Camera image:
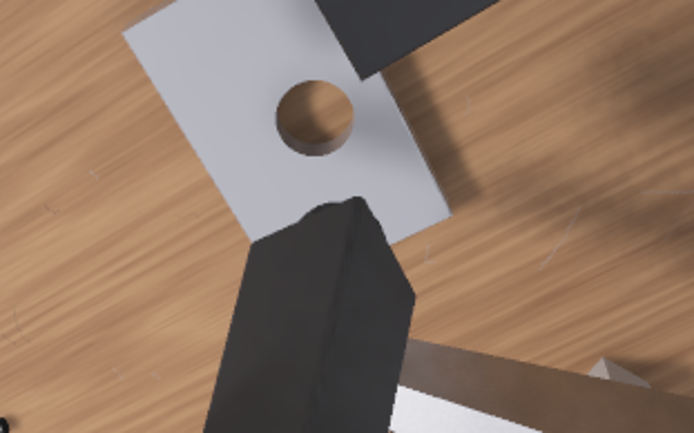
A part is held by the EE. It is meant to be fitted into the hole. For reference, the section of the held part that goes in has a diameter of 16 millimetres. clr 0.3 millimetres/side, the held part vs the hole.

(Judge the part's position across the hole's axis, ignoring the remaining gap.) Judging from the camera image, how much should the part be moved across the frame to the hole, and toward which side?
5.2 mm toward the left
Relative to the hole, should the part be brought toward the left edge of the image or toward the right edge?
It should be brought toward the left edge.
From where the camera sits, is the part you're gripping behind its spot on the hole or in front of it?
In front
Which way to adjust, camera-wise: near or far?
Far.
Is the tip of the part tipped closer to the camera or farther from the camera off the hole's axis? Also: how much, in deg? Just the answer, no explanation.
0 deg
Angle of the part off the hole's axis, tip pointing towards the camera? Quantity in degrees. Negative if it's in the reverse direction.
0
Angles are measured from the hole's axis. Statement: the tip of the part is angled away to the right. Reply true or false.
true
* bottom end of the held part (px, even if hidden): (339, 243)
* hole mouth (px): (314, 119)
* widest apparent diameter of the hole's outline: 79 px
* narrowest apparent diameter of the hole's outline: 76 px
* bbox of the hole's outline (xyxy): [275, 80, 354, 156]
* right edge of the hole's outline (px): (354, 119)
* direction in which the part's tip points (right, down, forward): [0.16, -0.60, 0.78]
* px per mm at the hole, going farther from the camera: 4.6
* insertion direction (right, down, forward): [0.05, -0.61, 0.79]
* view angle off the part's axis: 27 deg
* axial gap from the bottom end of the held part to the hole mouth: 65.9 mm
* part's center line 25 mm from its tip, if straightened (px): (339, 320)
